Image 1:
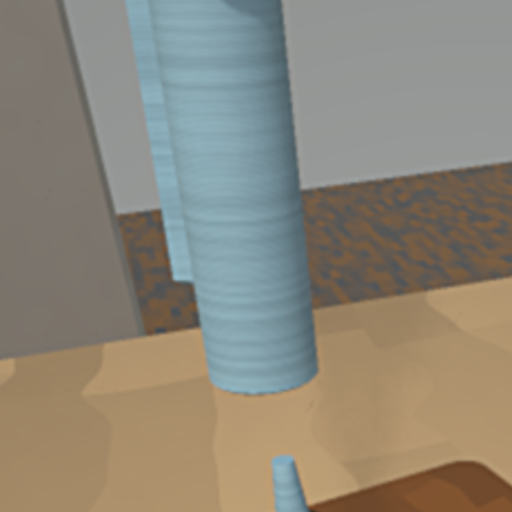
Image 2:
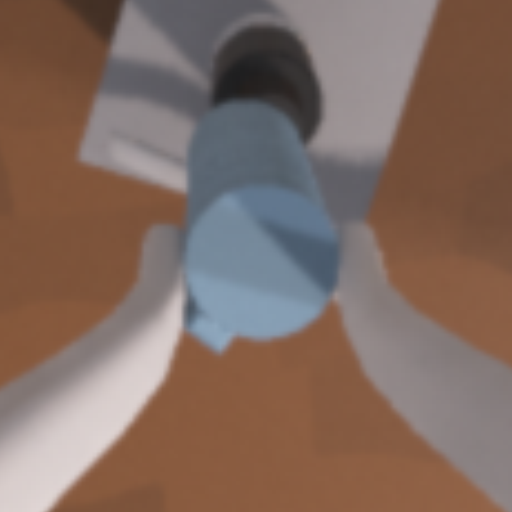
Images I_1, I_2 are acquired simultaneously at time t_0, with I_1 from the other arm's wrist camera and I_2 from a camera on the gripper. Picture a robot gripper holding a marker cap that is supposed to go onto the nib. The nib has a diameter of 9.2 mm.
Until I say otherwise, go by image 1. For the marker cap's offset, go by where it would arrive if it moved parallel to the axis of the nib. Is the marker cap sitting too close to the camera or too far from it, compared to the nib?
Too far
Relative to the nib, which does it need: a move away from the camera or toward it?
toward
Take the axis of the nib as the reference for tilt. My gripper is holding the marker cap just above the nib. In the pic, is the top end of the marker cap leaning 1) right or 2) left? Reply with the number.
1
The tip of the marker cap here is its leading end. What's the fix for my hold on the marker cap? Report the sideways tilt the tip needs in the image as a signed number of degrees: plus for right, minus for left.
3°
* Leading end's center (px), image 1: (264, 374)
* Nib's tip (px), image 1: (282, 459)
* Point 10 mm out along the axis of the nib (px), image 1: (268, 383)
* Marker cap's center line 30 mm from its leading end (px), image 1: (228, 101)
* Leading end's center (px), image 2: (244, 157)
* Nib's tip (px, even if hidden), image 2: (272, 143)
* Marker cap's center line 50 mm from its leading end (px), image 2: (260, 250)
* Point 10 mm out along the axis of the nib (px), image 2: (274, 160)
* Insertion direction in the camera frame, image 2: [-0.07, -0.19, 0.98]
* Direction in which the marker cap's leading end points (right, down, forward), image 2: [-0.08, -0.14, 0.99]
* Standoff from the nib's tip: 0.99 cm
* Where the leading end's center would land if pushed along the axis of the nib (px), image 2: (243, 140)
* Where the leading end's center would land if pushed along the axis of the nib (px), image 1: (278, 449)
